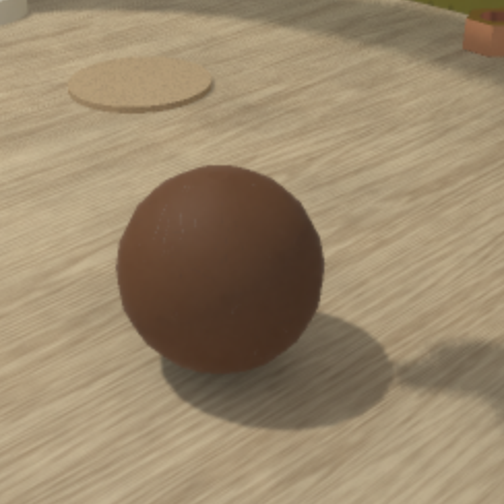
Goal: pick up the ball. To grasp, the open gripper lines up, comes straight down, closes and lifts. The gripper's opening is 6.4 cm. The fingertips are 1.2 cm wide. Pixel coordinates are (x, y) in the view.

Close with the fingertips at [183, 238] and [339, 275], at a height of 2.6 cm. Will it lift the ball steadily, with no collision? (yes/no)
no
